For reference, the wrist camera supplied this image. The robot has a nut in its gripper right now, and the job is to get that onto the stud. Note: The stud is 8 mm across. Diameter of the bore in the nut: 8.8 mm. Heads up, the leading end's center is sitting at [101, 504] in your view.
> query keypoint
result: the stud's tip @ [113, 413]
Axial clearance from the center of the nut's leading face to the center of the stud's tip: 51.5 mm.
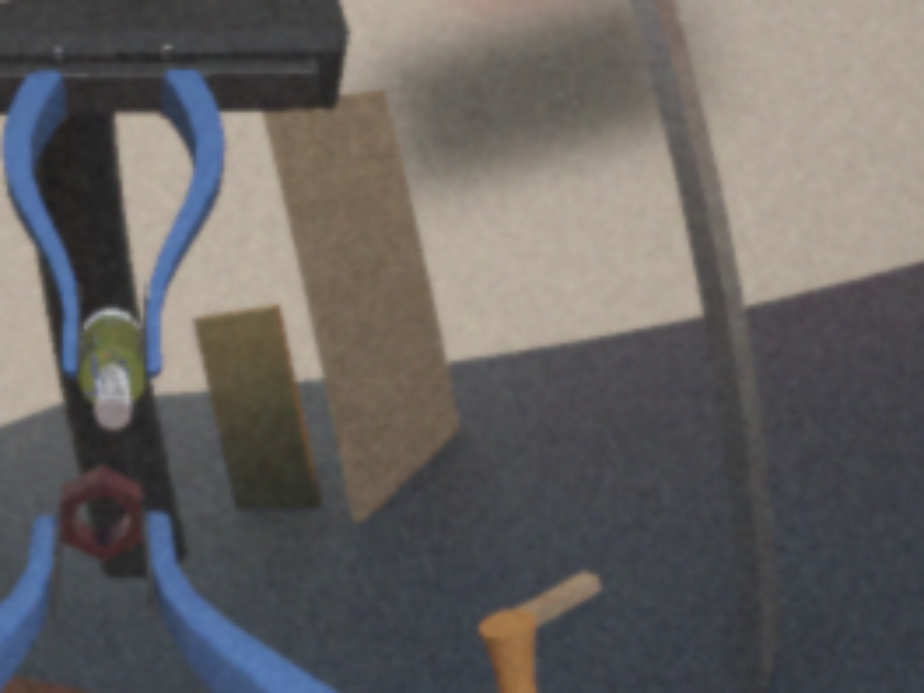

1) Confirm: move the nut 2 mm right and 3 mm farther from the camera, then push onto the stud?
Yes. It's already straight, so go ahead.
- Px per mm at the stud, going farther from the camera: 4.2
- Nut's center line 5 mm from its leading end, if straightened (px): [101, 518]
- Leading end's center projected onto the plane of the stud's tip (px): [102, 400]
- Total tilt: 2 degrees
